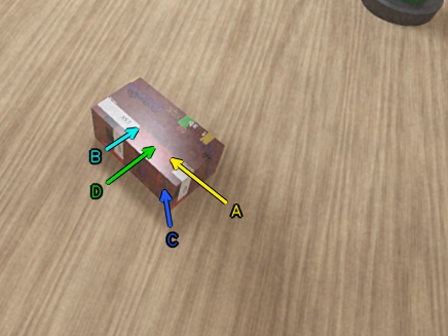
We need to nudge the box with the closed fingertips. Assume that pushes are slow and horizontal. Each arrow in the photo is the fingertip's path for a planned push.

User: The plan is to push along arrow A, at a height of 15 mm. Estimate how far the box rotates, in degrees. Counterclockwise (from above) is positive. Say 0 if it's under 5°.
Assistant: 0
